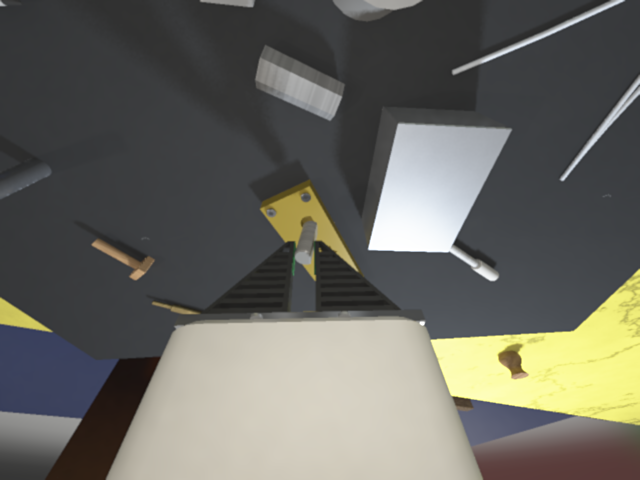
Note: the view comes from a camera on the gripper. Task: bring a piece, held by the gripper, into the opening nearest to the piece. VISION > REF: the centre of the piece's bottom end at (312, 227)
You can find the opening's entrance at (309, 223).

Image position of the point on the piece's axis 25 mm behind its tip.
(304, 257)
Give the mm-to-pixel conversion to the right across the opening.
1.4
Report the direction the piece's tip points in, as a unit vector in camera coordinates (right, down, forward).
[0.15, -0.69, 0.71]
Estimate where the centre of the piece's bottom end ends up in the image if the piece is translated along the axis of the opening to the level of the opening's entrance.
(312, 213)
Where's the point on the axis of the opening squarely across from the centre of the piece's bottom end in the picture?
(308, 237)
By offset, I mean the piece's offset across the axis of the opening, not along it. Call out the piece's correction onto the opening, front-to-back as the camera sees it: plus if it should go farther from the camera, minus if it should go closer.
+7.9 mm
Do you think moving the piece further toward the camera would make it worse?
Yes
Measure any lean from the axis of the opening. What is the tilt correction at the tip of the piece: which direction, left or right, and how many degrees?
Left, 9°
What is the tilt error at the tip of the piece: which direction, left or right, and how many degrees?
Right, 9°
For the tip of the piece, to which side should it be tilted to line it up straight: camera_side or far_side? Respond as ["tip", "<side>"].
["tip", "far_side"]
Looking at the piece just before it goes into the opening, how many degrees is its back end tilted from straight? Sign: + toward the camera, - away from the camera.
-5°
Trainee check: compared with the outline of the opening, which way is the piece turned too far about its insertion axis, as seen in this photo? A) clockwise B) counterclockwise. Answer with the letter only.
A
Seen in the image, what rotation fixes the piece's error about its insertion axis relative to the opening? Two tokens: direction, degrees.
anticlockwise 26
